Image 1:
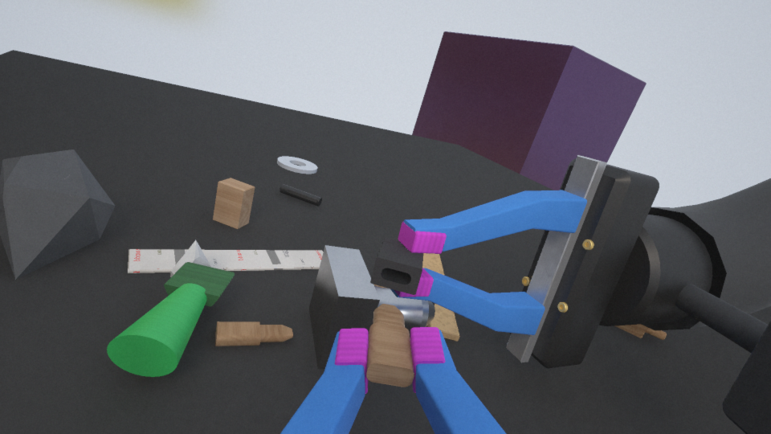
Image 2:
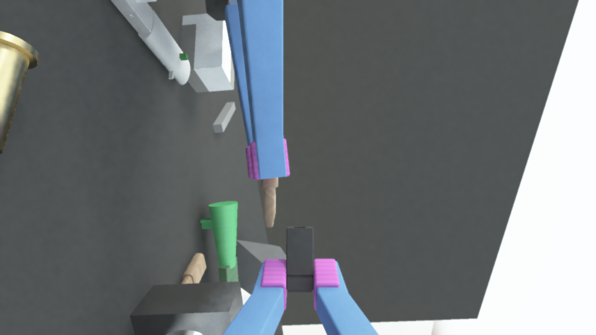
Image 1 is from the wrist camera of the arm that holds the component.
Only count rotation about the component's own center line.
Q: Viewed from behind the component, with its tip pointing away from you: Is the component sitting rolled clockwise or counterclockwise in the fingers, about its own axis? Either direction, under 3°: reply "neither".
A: Clockwise

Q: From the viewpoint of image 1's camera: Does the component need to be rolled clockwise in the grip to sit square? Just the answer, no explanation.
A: No

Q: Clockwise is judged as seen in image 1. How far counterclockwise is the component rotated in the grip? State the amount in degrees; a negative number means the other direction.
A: -12
